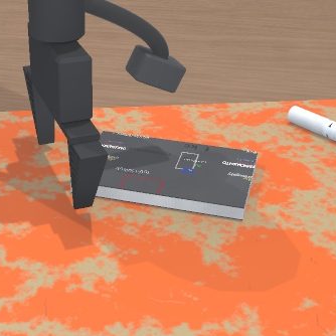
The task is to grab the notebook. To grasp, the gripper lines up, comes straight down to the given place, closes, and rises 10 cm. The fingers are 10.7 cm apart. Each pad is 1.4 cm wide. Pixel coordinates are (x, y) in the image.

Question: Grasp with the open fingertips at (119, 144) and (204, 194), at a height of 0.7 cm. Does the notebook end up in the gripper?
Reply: No.
